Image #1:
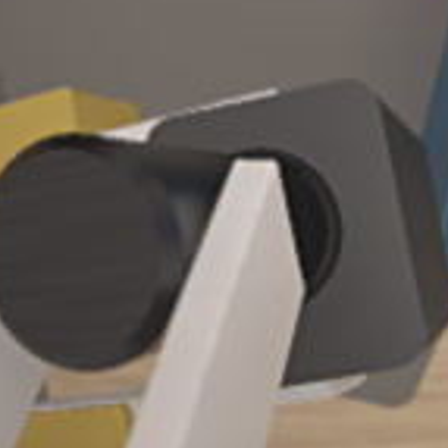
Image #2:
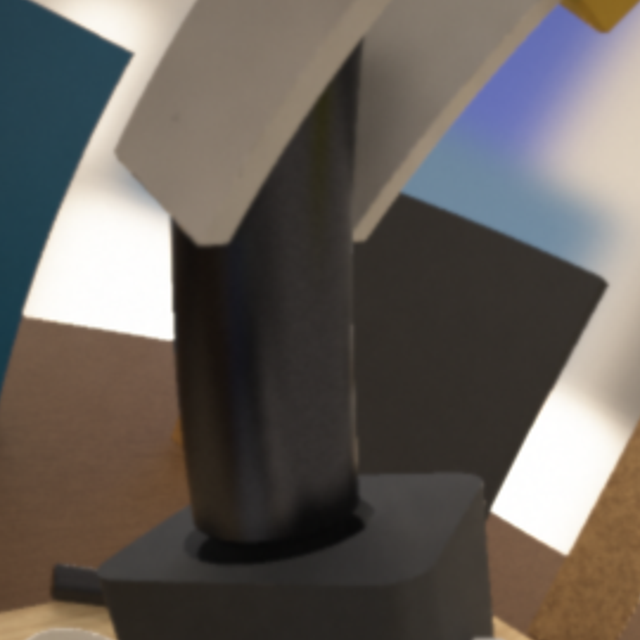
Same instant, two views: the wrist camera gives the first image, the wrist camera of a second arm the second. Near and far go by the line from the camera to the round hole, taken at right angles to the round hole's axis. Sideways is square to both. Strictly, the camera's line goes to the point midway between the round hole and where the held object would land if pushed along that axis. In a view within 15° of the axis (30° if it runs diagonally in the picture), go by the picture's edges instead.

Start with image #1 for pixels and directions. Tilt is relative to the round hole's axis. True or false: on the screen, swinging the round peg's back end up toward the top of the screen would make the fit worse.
False
